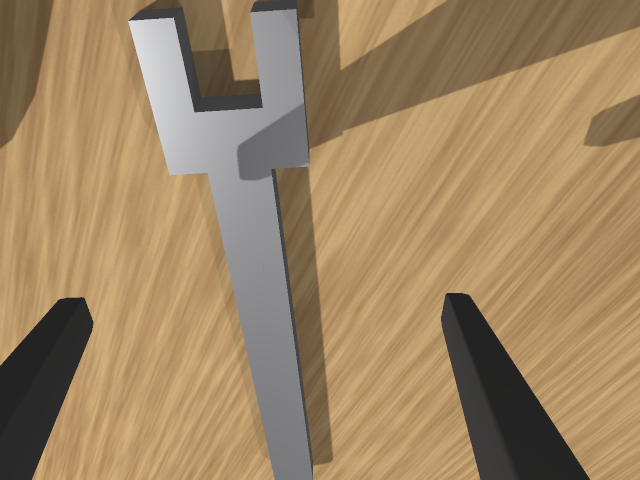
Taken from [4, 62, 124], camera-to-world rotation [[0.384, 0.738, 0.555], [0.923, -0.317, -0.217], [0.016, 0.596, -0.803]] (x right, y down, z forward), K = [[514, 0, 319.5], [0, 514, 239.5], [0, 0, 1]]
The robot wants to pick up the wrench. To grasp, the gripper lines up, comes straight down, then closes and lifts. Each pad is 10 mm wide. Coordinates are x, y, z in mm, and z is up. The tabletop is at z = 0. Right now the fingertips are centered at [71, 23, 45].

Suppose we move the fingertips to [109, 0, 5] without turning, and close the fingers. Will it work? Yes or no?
Yes

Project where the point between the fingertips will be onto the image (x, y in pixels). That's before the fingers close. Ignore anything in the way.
[261, 319]
